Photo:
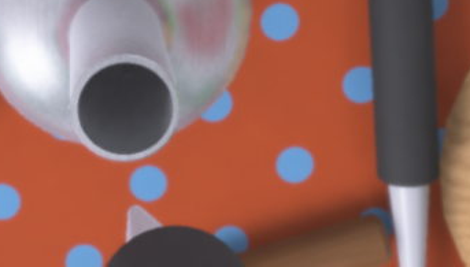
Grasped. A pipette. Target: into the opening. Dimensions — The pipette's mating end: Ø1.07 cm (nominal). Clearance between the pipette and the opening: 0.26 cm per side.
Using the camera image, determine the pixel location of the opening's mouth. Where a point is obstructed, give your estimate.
[125, 108]

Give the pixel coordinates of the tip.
[135, 212]

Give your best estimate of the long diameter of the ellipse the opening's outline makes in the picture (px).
96 px

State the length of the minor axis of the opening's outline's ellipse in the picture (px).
92 px

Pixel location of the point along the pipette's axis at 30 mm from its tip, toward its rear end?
[155, 260]

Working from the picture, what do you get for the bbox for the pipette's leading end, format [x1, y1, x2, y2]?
[128, 205, 143, 220]

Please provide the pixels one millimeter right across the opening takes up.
6.0

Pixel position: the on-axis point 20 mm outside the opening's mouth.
[130, 146]

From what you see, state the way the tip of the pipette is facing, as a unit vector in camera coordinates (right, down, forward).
[-0.05, 0.01, 1.00]

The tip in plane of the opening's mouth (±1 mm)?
no

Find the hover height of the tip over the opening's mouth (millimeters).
37.6 mm

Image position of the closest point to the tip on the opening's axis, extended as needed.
[135, 186]

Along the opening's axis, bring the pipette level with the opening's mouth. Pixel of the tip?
[126, 131]

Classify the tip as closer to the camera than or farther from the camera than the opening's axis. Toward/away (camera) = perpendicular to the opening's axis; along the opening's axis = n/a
farther

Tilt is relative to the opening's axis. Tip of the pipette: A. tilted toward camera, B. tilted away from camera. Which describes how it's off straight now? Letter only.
B

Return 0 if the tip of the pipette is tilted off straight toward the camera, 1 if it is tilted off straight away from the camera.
1

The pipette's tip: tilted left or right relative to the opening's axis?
left

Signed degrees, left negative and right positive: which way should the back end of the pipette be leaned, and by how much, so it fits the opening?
-3°
